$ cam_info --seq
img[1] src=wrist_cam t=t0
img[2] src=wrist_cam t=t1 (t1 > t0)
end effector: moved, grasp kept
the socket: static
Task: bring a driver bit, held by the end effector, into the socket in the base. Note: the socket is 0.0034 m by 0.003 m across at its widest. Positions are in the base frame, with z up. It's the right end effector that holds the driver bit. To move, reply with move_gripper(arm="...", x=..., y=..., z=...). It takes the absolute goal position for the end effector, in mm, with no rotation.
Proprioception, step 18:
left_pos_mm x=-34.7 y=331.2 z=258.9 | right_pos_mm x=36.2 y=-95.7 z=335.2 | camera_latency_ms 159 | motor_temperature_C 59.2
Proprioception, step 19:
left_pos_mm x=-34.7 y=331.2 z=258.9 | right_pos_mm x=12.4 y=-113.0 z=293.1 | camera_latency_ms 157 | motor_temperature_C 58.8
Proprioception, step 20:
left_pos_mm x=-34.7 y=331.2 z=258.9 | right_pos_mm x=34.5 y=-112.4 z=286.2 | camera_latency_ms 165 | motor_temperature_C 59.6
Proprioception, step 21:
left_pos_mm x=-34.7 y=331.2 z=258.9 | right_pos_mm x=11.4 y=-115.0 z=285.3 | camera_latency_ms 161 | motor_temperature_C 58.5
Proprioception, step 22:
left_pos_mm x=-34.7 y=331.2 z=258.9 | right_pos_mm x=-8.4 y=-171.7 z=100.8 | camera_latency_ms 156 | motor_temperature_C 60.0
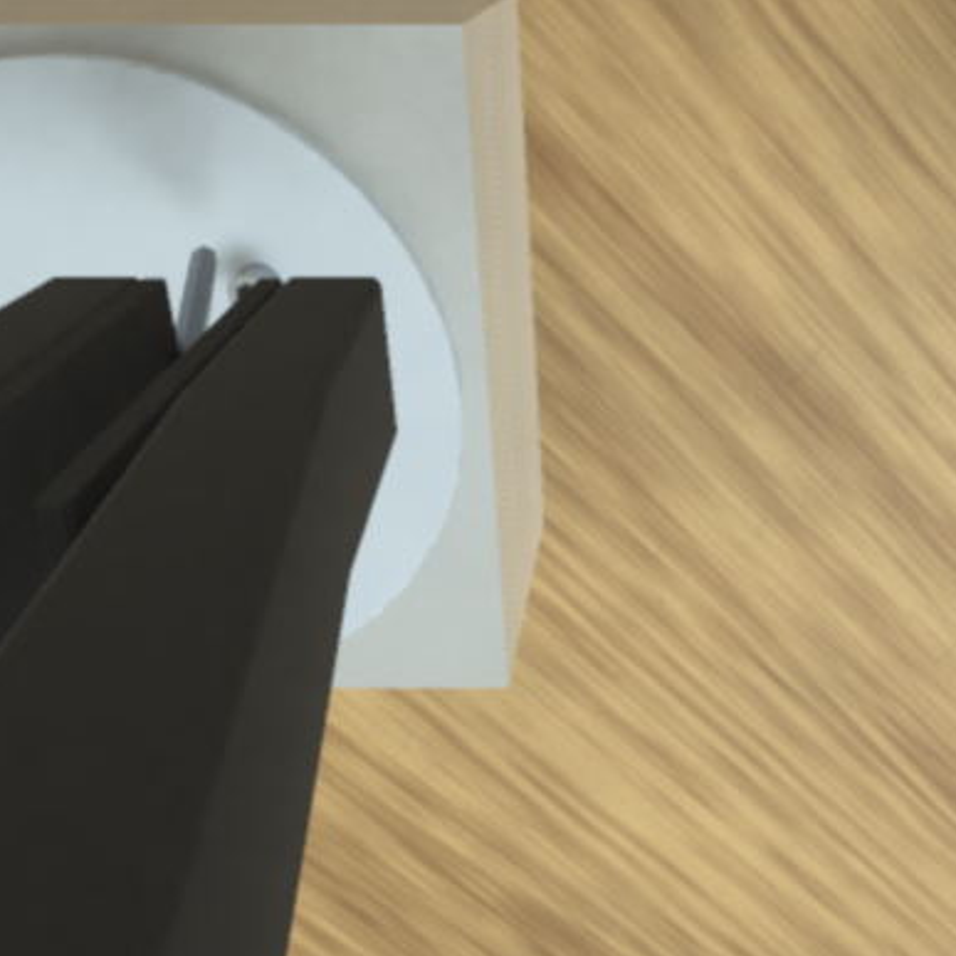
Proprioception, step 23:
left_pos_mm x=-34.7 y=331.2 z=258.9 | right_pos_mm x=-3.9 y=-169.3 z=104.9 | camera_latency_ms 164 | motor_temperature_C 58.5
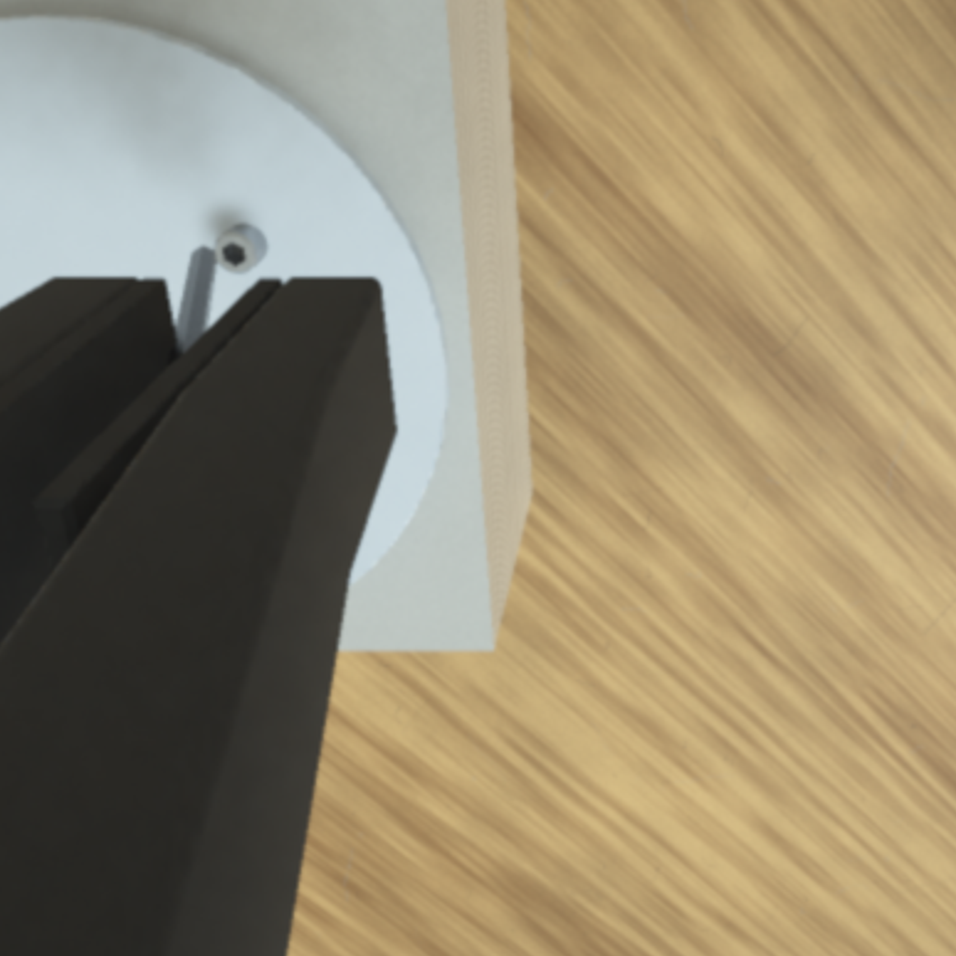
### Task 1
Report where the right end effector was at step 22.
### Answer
x=-8.4 y=-171.7 z=100.8

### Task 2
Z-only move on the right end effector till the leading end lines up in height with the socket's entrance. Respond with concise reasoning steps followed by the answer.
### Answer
Now at x=-3.9 y=-169.3 z=104.9
Move by x=0.0 y=0.0 z=-9.6
x: -3.9 + 0.0 = -3.9
y: -169.3 + 0.0 = -169.3
z: 104.9 - 9.6 = 95.3
Answer: move_gripper(arm="right", x=-3.9, y=-169.3, z=95.3)
